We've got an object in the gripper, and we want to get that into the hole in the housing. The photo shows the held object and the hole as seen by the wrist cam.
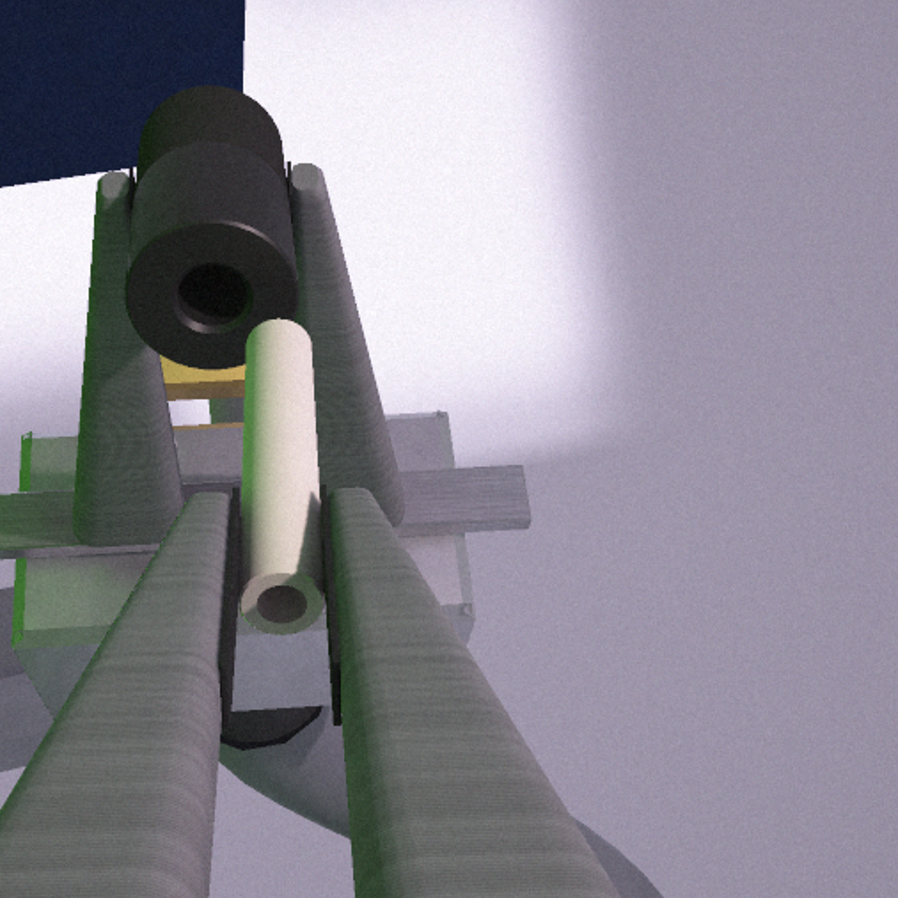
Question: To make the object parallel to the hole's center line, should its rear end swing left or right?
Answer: right
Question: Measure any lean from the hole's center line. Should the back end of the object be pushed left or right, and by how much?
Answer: Right, 2.2°
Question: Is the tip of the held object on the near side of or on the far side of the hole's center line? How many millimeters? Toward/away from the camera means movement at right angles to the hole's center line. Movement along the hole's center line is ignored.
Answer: 2.2 mm to the far side
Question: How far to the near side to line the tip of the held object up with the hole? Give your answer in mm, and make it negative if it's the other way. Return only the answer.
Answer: 2.2
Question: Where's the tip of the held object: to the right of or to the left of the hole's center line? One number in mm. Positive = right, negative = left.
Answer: 8.4
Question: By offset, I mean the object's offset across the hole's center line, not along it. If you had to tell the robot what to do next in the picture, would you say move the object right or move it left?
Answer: I'd say move it left.
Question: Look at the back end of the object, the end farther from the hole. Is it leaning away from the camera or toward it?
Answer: Toward it
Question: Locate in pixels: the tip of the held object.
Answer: (278, 347)
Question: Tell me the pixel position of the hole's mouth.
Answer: (212, 299)
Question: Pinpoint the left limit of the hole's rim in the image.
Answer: (177, 300)
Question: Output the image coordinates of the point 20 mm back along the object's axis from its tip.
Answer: (279, 433)
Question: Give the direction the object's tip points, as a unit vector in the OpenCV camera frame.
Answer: [-0.03, -0.56, 0.83]
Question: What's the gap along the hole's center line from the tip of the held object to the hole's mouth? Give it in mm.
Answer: 9.3 mm
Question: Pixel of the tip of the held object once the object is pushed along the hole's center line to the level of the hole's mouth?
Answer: (275, 310)
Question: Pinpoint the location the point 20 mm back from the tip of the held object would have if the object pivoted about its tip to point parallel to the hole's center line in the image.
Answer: (286, 440)
